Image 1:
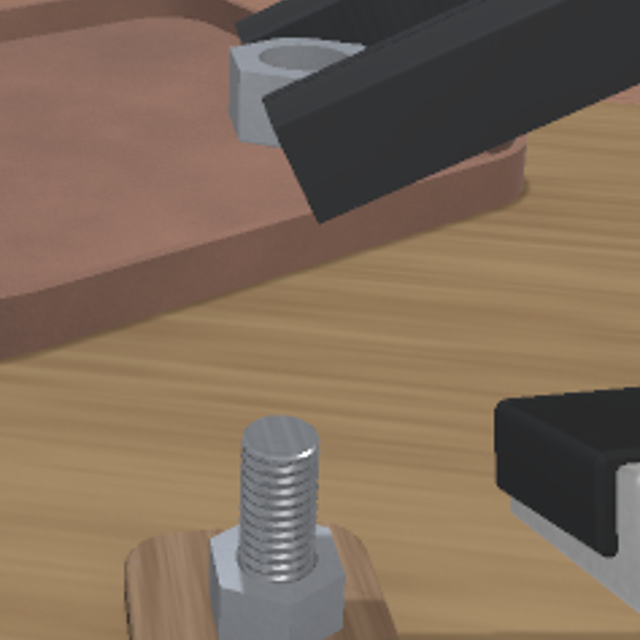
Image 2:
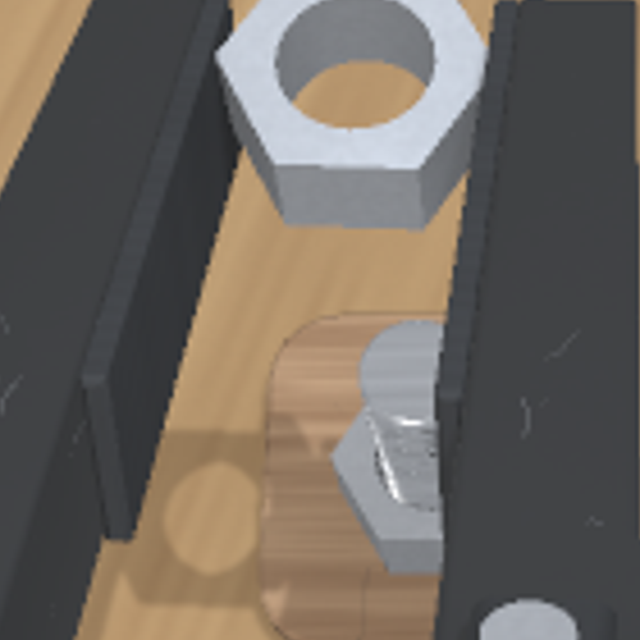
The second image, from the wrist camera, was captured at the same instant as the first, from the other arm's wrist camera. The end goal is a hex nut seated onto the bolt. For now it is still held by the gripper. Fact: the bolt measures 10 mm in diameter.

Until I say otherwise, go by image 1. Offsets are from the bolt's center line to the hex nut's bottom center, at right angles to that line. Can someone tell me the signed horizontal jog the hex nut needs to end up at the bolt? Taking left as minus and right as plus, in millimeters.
-1.1 mm
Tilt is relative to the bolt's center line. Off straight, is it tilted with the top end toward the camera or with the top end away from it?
Top away
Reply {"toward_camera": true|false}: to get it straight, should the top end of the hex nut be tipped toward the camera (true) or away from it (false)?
{"toward_camera": true}
